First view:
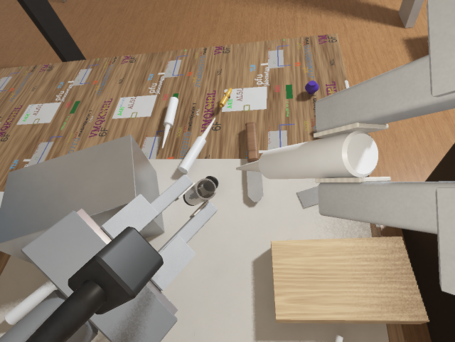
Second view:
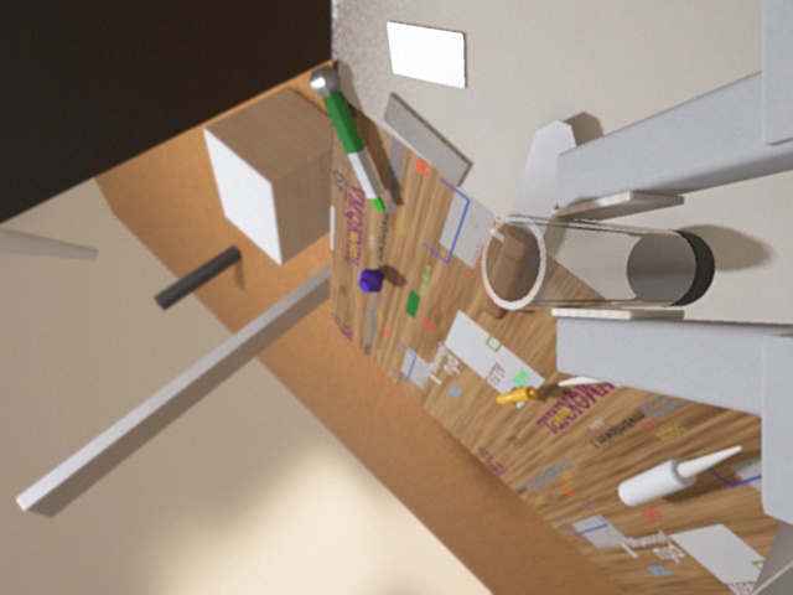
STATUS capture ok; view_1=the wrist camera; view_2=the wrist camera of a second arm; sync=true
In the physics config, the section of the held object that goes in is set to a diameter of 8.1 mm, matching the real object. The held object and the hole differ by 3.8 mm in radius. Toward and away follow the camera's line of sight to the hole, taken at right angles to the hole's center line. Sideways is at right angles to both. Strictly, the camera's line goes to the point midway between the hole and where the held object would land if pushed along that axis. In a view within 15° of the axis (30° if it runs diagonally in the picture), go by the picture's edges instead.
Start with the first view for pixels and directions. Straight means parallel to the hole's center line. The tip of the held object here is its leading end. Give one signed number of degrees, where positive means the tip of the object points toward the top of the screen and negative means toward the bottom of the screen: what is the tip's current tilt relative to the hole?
9

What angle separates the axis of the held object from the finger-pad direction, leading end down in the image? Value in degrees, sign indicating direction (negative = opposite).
0

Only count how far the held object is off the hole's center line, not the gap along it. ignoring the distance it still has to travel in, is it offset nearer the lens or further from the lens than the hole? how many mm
further from the lens, 1.7 mm

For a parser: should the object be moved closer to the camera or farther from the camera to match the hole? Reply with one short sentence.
It should be moved closer to the camera.
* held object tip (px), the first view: (237, 168)
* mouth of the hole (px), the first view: (206, 189)
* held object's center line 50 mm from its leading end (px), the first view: (277, 163)
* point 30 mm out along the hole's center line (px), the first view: (217, 182)
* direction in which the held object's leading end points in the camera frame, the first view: [-0.35, 0.04, 0.94]
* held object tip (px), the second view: (97, 255)
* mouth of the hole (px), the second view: (511, 261)
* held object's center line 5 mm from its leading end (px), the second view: (51, 247)
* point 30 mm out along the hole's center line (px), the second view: (371, 255)
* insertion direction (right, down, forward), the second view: [0.88, 0.00, 0.47]
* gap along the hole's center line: 69.0 mm
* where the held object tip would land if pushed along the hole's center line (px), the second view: (504, 269)
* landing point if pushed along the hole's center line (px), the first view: (206, 186)
